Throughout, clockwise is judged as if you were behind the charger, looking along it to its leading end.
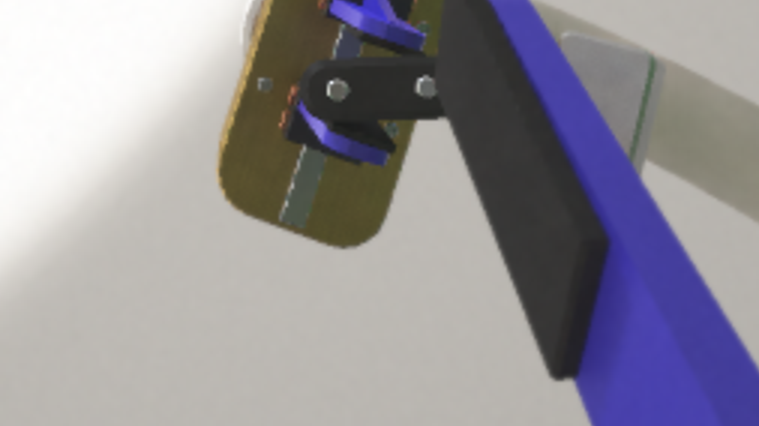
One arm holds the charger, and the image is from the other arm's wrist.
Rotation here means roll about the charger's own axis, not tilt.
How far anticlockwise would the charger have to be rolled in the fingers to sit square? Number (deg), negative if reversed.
+22
